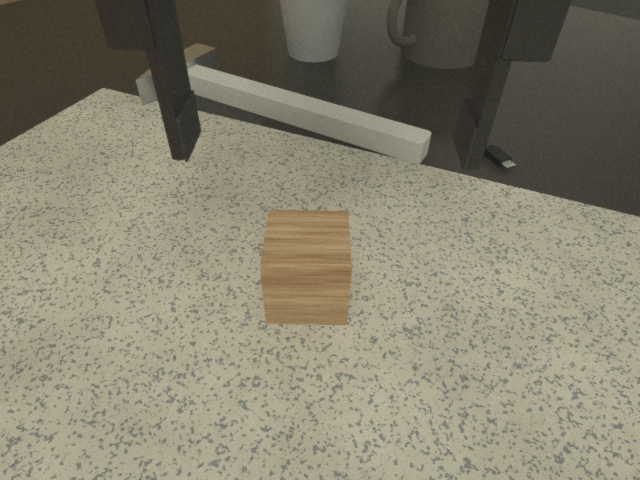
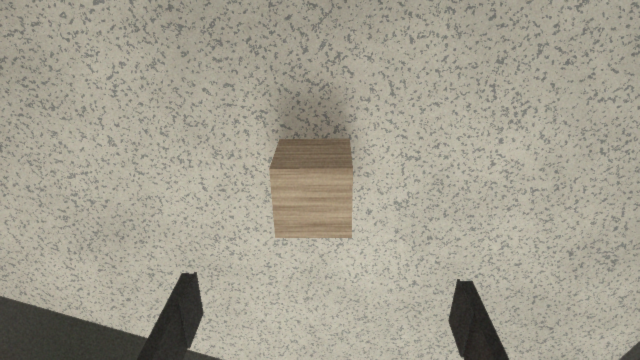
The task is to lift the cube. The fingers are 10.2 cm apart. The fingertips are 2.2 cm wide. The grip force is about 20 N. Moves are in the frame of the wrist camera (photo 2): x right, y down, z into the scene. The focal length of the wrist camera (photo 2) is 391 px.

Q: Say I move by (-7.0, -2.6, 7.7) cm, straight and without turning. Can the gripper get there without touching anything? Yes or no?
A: No
